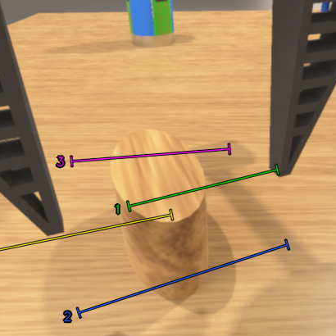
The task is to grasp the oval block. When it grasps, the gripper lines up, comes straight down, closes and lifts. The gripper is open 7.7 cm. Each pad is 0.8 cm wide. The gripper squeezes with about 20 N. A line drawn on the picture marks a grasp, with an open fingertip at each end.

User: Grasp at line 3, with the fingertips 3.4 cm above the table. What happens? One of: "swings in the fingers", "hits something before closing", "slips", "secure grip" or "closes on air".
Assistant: secure grip
